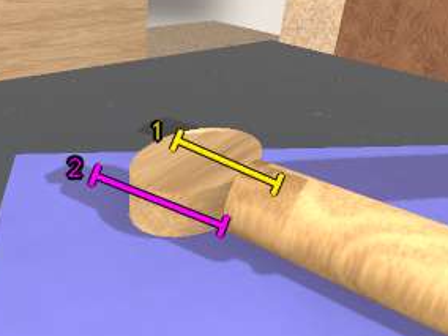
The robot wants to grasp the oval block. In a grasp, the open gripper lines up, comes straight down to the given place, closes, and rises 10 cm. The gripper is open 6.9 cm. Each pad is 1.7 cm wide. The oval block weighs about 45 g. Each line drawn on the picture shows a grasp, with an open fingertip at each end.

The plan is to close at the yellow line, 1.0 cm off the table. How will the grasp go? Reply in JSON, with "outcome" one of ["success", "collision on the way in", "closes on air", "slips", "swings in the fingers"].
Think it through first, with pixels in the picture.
Open fingertips: (176, 140) and (277, 184)
Way in: clear.
The fingers overlap it by 1.2 cm from their tips.
Width at the pads: 4.6 cm
Once gripped, the pads press on it about 20° from head-on.
Weight: about 45 g
Center of mass: (197, 176), 2.6 cm horizontally from the middle of where it's gripped
The pads can hold that.
Answer: {"outcome": "success"}
